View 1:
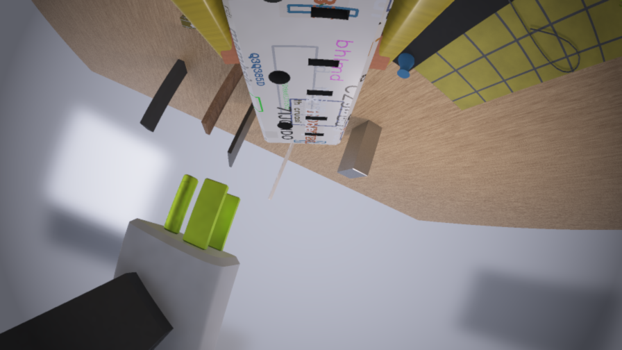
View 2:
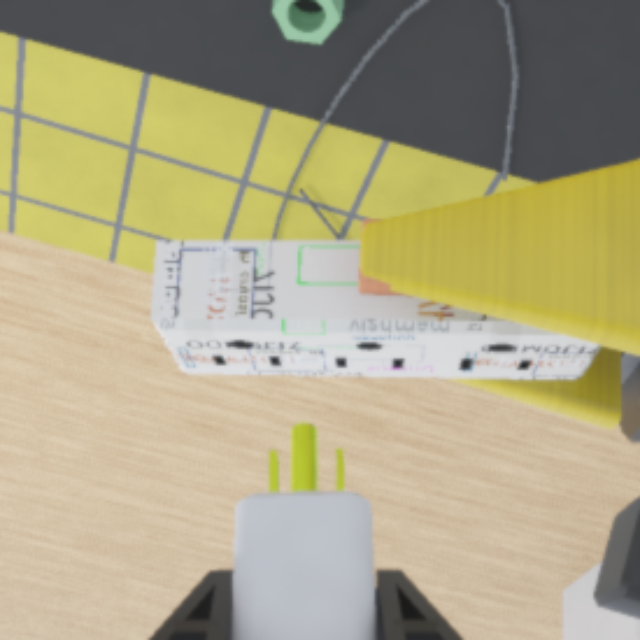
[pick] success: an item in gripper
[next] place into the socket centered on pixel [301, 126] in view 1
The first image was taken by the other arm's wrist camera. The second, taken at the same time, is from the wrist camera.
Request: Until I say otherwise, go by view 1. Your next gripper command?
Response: Swing the item's back end 16° to the right, pivoting on its tip. Shift the item 27.3 mm to the right and 11.1 mm away from the viewer. Then slide it straight in.

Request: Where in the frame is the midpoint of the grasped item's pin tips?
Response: (208,183)

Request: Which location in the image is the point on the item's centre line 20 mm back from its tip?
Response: (183,251)

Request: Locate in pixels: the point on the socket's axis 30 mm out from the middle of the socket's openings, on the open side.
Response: (297,209)

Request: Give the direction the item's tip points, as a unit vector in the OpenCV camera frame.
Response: [0.28, -0.90, 0.33]

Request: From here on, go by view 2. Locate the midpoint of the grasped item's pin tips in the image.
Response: (305,443)

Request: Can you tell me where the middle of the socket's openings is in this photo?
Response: (244,353)

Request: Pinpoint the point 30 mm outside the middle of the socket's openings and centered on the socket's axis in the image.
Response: (236,486)

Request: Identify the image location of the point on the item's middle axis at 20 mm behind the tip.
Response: (306,539)

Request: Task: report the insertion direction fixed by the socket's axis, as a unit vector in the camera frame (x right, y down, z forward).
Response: [0.05, -0.97, 0.24]

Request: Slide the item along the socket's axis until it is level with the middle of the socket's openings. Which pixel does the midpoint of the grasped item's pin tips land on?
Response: (311,313)

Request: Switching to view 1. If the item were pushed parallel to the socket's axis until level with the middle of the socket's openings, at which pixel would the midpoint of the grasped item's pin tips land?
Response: (223,101)

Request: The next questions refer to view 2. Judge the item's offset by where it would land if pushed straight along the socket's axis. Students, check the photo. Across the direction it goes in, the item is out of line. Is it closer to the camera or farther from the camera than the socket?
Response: Closer

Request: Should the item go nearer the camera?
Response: No

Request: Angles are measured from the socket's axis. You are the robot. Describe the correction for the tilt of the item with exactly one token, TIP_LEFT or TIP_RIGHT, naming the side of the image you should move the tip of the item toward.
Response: TIP_RIGHT

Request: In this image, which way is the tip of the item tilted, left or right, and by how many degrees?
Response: Left, 2 degrees
